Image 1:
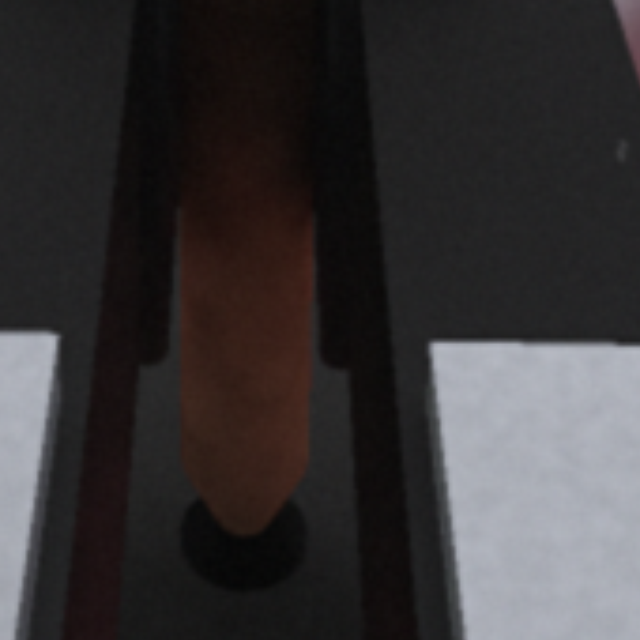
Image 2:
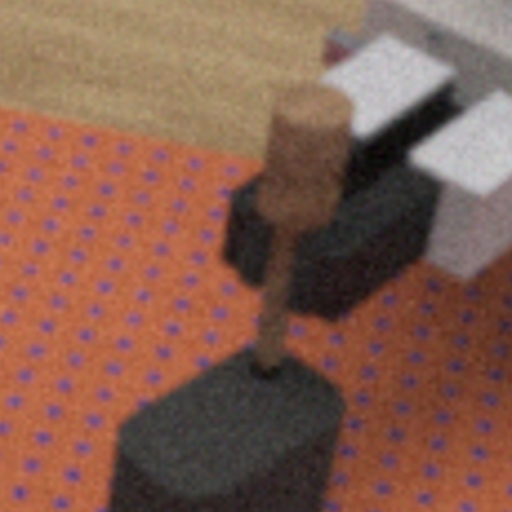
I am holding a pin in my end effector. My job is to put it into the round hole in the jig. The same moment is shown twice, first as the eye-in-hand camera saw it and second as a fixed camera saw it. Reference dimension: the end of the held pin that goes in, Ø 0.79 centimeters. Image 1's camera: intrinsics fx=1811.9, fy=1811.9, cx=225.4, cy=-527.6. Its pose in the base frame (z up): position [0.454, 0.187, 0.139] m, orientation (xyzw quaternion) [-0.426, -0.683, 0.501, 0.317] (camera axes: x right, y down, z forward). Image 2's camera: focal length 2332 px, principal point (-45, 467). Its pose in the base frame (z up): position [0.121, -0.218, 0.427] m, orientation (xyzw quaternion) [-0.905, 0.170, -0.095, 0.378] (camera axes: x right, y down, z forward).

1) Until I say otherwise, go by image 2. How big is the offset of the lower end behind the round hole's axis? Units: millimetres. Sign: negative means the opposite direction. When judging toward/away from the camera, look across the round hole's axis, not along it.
0
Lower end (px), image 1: (244, 512)
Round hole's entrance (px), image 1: (243, 534)
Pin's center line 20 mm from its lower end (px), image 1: (246, 247)
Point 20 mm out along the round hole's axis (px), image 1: (246, 272)
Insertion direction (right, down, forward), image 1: [-0.01, 0.95, 0.30]
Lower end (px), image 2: (266, 365)
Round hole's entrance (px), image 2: (264, 370)
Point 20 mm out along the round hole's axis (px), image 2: (275, 310)
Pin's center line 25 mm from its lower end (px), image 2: (280, 288)
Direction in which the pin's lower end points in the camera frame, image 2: [-0.05, 0.72, 0.70]
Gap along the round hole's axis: 2 mm
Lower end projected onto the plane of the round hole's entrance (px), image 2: (264, 370)
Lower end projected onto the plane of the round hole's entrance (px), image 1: (243, 536)
